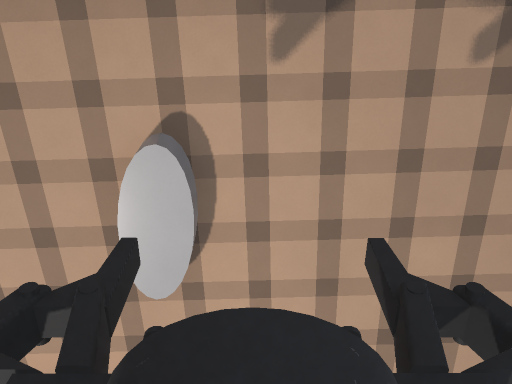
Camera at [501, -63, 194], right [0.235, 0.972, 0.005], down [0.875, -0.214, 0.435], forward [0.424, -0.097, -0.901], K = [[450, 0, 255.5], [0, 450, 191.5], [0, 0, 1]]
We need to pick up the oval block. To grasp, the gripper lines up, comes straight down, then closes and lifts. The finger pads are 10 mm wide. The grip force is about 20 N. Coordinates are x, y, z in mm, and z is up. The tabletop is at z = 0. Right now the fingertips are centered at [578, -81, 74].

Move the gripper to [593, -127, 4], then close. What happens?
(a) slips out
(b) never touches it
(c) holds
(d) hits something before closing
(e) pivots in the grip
c

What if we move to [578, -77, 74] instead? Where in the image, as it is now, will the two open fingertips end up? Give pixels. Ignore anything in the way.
[151, 248] and [379, 248]

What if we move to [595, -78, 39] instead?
[182, 236] and [361, 236]
